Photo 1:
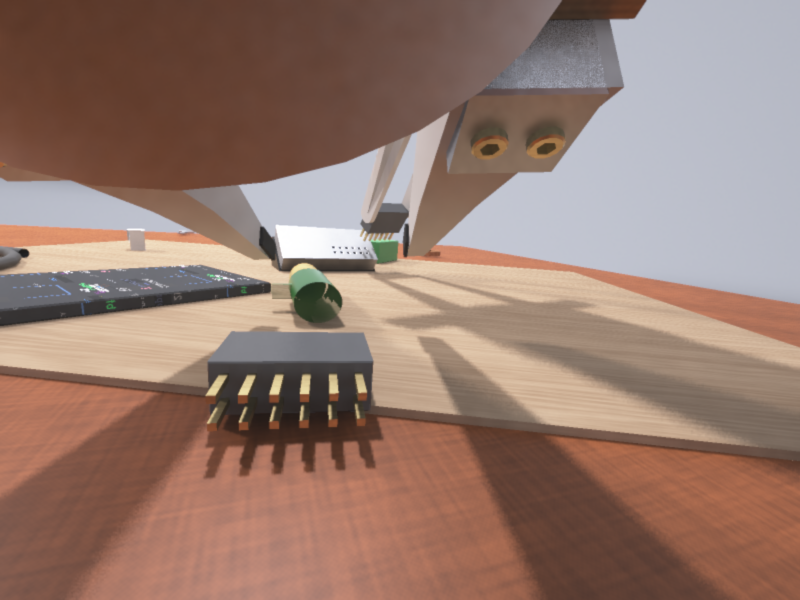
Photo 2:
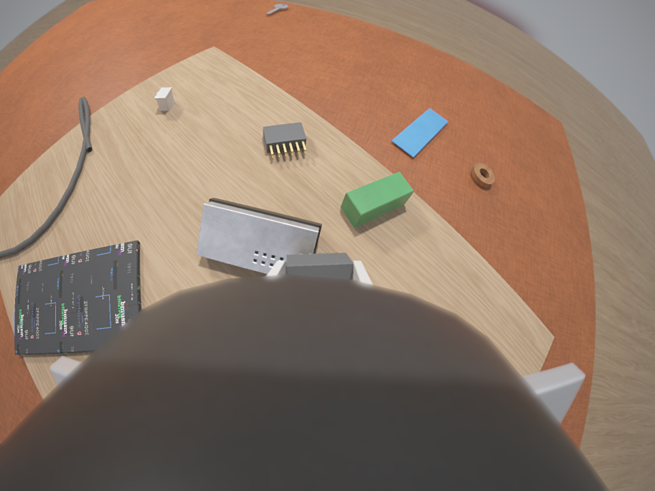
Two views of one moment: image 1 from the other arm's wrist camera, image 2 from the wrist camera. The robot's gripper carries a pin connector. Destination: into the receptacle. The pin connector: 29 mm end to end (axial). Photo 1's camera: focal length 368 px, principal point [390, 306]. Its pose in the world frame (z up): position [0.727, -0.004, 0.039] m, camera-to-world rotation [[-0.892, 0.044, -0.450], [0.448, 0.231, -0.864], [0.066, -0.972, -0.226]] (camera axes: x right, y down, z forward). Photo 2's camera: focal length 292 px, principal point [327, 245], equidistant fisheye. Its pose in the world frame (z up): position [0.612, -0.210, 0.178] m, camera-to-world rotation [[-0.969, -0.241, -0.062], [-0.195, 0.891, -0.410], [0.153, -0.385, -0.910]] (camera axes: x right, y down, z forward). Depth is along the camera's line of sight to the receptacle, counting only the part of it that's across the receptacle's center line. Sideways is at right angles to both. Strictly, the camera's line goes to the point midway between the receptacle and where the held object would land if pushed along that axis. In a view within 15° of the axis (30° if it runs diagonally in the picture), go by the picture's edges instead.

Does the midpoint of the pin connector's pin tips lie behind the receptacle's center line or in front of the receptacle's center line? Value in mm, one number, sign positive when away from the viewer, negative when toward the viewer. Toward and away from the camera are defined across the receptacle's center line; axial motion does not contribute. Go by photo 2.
-11.4

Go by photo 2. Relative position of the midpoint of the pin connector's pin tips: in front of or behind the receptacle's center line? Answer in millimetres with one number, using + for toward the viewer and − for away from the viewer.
11.4

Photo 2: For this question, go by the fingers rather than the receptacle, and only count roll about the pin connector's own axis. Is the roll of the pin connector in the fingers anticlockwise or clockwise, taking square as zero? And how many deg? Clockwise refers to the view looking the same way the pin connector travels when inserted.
0 deg

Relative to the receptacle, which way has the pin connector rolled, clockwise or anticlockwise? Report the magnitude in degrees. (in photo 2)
14 deg anticlockwise

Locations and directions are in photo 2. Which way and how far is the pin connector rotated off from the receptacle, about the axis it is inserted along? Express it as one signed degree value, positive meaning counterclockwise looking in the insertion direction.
+14°

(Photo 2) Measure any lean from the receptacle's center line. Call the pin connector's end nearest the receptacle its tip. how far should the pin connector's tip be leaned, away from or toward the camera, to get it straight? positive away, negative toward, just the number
-3°

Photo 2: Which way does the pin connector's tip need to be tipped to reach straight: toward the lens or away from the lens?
Toward the lens, by 3°.
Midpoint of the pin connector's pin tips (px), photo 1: [375, 238]
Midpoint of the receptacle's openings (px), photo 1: [350, 250]
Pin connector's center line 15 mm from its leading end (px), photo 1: [383, 222]
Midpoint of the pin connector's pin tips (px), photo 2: [315, 258]
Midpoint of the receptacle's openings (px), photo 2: [276, 262]
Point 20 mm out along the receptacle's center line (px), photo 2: [270, 273]
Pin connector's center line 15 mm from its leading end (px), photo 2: [317, 267]
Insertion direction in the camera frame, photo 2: [0.00, -0.25, 0.97]
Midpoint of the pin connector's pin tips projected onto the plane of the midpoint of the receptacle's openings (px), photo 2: [315, 256]
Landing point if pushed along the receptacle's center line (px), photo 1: [373, 242]
